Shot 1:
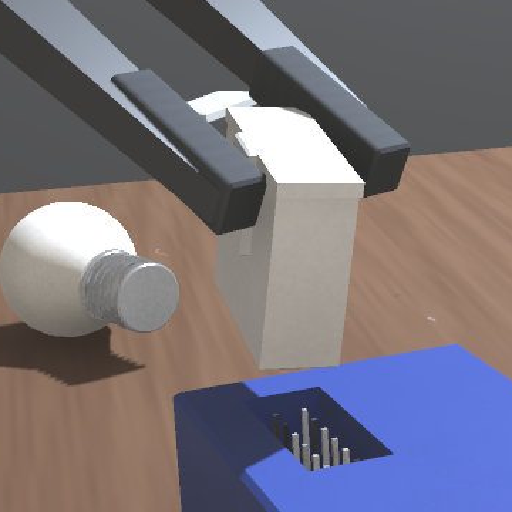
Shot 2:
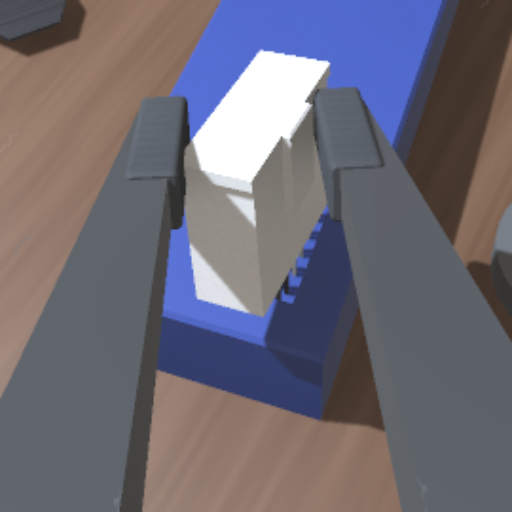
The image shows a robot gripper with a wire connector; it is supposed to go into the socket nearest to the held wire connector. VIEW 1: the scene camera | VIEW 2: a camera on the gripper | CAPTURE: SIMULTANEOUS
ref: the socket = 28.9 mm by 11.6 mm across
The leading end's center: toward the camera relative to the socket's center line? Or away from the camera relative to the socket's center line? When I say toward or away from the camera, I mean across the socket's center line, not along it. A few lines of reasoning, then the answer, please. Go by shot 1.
Shot 1: leading end at x=273, y=322, socket at x=314, y=426
Shot 2: leading end at x=266, y=247, socket at x=286, y=227
Let g be the gap along the axis, d the offset away from shot 1's camera, and s the offset to the right in shot 1
s ≈ -4.7 mm
In shot 1 it looks 14.6 mm out along the axis: 0.93 g + 0.36 d = 14.6
In shot 2 it looks -3.2 mm out along the axis: 0.59 g - 0.65 d + 0.48 s = -3.2
Solving: g = 11.2 mm, d = 11.6 mm
Final answer: Away
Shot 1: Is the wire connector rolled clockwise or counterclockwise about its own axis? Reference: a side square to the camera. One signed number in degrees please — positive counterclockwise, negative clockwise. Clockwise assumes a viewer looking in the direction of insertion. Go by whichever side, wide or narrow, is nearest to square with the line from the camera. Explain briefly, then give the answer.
Across its leading end, its midline runs from x=235, y=324 to x=311, y=321
Square to the camera, that would run from x=234, y=319 to x=312, y=326
So it's rolled about 17° counterclockwise
Final answer: +17
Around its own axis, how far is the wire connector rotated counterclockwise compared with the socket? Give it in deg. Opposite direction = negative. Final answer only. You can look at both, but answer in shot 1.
-4
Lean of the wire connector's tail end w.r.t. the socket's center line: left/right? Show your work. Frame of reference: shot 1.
Leading end at x=273, y=322
20 mm back along its center line: x=287, y=189
If it were straight, that would be at x=264, y=183
The difference has a component of 22.0 px right
At about 7.38 px/mm, that's 22.0 / 7.38 = 3.0 mm
Its tail end leans asin(3.0 / 20) = 9° that way, so its leading end points left
Final answer: Right
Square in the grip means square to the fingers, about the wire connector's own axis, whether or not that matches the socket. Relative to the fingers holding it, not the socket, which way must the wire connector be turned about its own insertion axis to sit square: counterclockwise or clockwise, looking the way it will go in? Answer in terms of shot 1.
Counterclockwise
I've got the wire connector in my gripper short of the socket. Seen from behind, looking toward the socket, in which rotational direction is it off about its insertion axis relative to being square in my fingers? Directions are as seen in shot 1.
Clockwise
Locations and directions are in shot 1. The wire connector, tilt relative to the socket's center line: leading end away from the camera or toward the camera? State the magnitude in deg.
Away, 8°
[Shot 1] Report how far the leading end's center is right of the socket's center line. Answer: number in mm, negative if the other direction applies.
-4.7
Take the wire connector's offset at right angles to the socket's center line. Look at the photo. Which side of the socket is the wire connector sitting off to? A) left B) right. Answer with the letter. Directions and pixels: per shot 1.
A
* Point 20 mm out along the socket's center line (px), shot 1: x=305, y=283
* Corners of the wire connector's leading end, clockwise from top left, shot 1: x=213, y=281, x=286, y=279, x=338, y=367, x=259, y=371
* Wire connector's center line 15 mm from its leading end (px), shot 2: x=261, y=174
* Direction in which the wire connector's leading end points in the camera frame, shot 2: [0.08, 0.79, 0.61]
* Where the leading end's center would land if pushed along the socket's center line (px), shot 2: x=268, y=286
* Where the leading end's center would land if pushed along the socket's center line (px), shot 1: x=278, y=398
